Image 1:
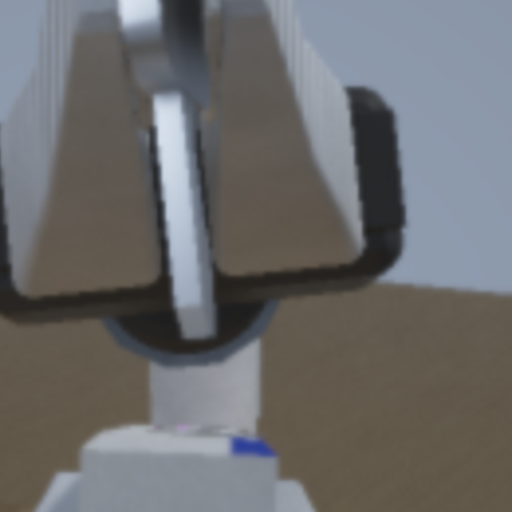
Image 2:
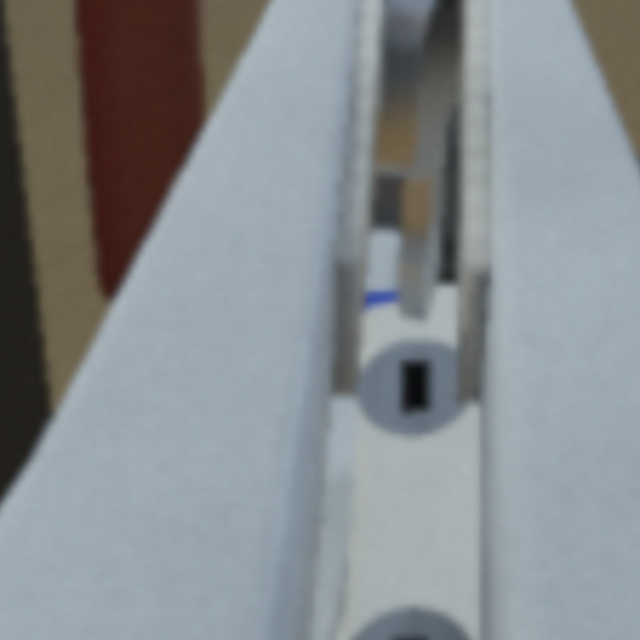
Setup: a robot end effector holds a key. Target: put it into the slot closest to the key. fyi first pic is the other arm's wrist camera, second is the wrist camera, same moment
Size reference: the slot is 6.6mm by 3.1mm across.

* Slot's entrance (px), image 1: (206, 434)
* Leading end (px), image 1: (199, 337)
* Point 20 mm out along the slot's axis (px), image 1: (213, 237)
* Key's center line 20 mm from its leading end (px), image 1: (179, 140)
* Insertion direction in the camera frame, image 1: [-0.04, 1.00, -0.01]
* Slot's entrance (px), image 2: (415, 386)
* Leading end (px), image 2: (415, 312)
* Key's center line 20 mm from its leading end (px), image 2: (422, 161)
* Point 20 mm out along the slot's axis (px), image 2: (392, 243)
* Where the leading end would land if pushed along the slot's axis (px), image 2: (425, 379)
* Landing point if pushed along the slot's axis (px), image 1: (196, 434)
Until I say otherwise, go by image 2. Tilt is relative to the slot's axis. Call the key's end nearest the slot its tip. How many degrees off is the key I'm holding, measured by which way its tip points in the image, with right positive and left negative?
-8°
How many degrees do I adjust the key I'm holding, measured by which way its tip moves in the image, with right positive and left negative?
8°
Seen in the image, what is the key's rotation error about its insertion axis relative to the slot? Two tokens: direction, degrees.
clockwise 15
